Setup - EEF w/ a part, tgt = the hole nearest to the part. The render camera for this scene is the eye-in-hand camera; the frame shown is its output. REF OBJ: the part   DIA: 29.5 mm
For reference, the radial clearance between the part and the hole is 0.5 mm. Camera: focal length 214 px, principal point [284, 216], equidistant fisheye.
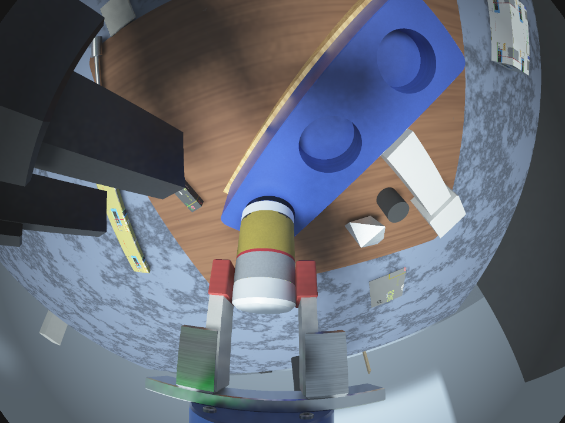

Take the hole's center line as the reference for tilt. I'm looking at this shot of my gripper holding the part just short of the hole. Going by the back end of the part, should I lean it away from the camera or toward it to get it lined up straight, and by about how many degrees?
Toward the camera, 9°
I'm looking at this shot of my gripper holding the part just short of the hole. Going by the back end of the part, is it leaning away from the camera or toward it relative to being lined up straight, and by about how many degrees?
Away from the camera, 9°
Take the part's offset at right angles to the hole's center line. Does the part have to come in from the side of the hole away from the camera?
No
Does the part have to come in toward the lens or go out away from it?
out
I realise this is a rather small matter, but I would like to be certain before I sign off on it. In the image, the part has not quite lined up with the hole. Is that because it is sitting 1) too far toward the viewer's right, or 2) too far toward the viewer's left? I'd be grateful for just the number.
2
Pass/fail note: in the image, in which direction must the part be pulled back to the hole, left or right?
Right
